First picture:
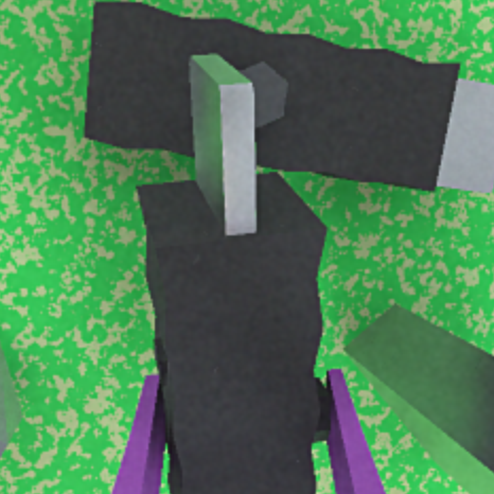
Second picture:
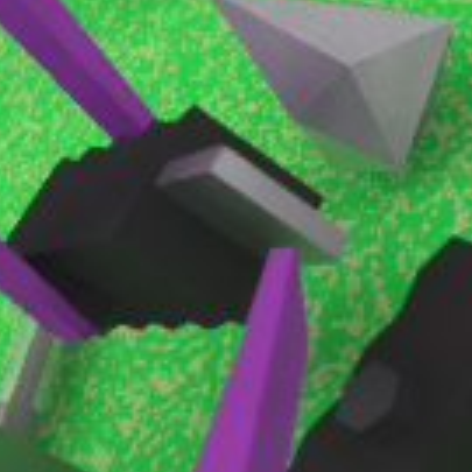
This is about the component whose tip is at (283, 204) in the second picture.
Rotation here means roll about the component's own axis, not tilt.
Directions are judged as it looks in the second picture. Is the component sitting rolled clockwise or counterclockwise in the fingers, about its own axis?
Counterclockwise
